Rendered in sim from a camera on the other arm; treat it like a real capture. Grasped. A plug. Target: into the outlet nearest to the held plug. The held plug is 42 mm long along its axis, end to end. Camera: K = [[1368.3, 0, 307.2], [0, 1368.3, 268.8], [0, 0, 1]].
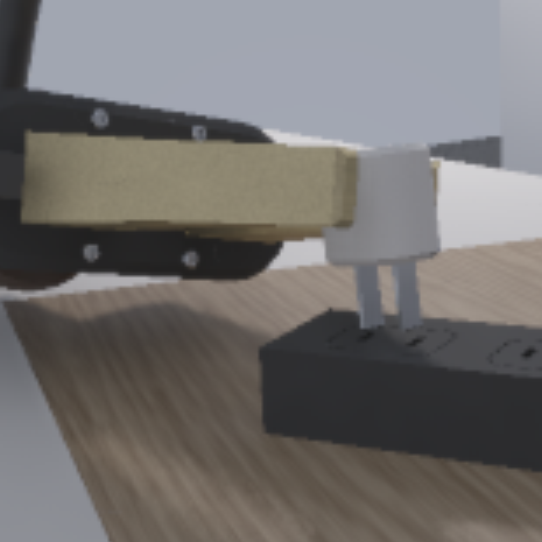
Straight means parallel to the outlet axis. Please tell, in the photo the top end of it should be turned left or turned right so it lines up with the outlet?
right

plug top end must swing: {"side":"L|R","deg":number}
{"side":"R","deg":5}

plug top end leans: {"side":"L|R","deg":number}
{"side":"L","deg":5}

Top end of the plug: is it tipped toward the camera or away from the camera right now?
away

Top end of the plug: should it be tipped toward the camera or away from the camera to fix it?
toward
